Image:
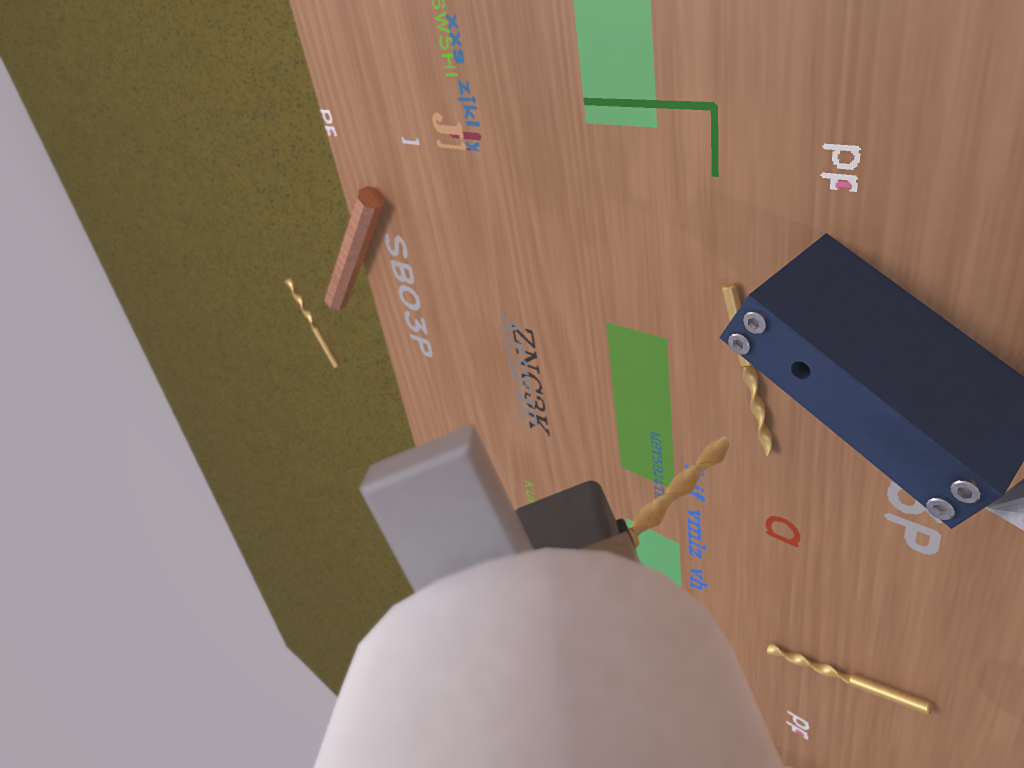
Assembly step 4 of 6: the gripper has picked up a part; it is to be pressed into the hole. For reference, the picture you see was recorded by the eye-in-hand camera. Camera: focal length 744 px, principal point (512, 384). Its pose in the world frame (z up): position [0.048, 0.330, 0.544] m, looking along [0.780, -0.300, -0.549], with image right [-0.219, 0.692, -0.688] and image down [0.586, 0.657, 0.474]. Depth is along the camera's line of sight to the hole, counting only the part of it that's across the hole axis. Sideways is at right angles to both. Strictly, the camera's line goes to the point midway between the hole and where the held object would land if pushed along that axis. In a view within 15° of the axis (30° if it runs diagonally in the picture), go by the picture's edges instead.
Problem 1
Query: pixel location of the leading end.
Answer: (724, 444)
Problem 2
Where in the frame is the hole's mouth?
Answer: (800, 370)
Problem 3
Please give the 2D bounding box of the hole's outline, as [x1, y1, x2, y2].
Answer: [790, 361, 810, 379]
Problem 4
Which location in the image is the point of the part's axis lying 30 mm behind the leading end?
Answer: (644, 522)
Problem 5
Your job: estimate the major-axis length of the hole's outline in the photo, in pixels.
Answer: 21 px
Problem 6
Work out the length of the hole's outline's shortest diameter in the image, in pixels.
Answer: 16 px
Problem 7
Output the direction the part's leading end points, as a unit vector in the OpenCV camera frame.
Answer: [0.69, -0.47, 0.55]
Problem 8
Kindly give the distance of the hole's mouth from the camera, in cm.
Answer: 19.7 cm
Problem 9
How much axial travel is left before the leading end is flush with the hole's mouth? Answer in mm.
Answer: 35.2 mm
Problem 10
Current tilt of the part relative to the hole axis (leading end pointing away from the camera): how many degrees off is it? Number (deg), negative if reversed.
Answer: 0.0
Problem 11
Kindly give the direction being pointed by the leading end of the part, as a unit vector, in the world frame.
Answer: [0.00, 0.00, -1.00]
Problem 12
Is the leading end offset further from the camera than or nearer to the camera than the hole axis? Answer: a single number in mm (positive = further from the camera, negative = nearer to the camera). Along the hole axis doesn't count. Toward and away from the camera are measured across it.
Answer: 0.0
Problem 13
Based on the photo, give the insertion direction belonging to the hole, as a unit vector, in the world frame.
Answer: [0.00, 0.00, -1.00]
